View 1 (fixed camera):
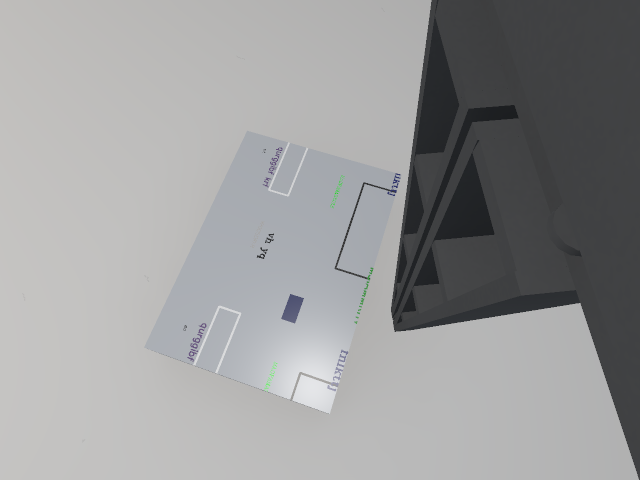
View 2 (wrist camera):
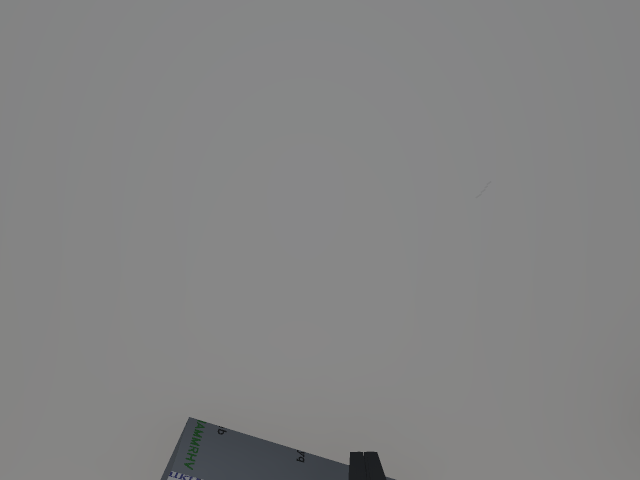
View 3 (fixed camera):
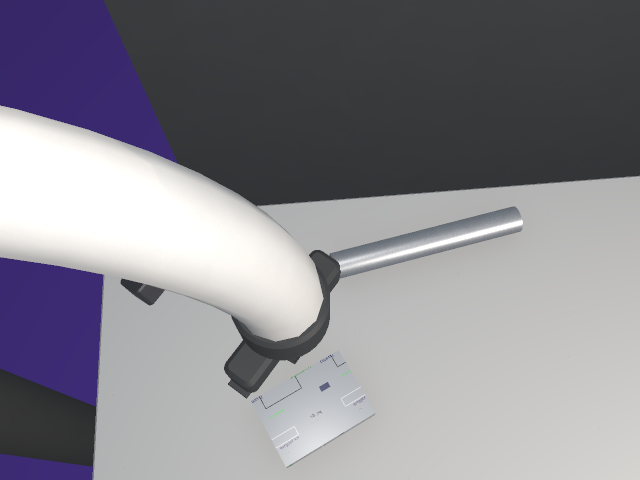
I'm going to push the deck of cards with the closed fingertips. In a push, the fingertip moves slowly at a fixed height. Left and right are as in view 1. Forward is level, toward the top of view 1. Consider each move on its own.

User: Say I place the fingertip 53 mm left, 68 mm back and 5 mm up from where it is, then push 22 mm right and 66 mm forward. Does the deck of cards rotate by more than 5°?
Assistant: Yes

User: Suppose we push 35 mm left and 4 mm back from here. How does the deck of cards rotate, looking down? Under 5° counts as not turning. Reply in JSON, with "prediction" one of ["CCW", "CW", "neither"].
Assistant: {"prediction": "CW"}

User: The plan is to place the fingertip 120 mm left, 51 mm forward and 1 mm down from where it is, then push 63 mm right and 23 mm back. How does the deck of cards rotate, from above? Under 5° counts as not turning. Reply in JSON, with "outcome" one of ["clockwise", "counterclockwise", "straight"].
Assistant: {"outcome": "straight"}

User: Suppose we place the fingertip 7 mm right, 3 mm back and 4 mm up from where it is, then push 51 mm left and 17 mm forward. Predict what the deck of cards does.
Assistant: It slides, and turns clockwise by about 10° (seen from above).

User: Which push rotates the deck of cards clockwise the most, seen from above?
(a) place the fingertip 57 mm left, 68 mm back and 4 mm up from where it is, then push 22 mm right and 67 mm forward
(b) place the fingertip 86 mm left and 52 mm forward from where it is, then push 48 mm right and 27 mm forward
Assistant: (b)

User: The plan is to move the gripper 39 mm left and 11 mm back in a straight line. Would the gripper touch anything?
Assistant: Yes.

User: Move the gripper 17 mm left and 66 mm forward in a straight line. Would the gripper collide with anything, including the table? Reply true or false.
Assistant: true

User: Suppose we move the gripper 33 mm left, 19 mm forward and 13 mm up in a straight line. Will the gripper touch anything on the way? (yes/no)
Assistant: yes
